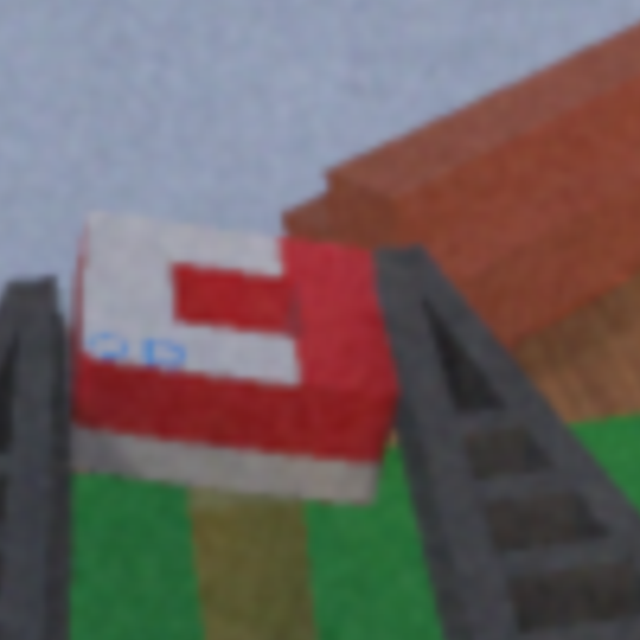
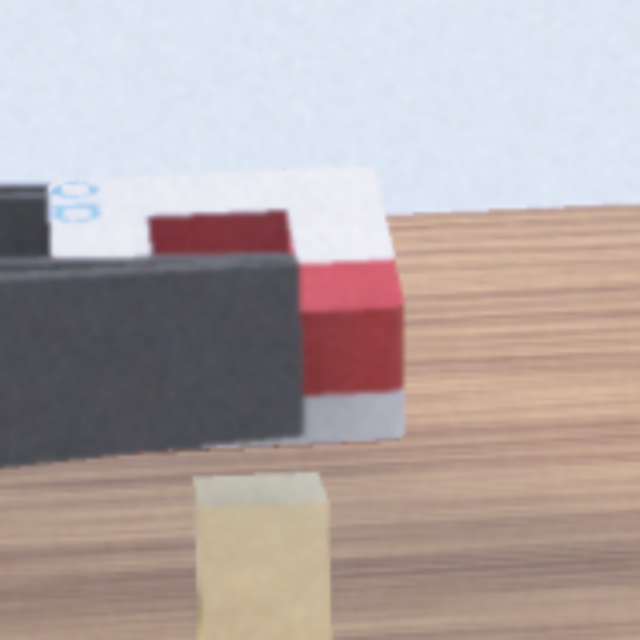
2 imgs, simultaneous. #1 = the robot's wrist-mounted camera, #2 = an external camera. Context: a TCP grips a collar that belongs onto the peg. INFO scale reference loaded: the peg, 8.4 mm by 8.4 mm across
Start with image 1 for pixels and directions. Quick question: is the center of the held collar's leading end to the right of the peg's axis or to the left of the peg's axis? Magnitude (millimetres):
1.7 mm left
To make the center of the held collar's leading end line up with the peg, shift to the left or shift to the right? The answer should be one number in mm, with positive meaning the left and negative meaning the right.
-1.7
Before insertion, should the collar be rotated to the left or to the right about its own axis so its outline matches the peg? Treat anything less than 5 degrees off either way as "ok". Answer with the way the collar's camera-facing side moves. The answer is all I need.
ok
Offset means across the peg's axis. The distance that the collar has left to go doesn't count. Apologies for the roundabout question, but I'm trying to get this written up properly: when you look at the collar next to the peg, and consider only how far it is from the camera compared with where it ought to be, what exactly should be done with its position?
Move it farther from the camera
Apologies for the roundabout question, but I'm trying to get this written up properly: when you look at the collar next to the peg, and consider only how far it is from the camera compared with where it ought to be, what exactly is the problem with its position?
It's too close to the camera
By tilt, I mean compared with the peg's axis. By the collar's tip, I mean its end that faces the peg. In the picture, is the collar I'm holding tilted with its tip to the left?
Yes
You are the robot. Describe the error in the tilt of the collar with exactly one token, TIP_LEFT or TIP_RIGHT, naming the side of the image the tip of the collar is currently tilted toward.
TIP_LEFT
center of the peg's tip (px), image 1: [242, 475]
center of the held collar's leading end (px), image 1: [212, 409]
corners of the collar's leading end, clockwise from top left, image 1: [65, 316], [344, 353], [375, 508], [61, 470]
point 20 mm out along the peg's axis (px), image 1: [219, 249]
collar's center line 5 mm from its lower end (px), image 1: [224, 353]
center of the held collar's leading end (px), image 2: [225, 374]
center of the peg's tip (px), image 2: [259, 489]
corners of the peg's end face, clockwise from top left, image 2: [193, 477], [318, 472], [328, 501], [199, 506]
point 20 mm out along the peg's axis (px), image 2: [250, 189]
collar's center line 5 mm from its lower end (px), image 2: [223, 306]
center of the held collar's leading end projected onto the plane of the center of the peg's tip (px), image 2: [228, 484]
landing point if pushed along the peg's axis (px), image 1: [221, 491]
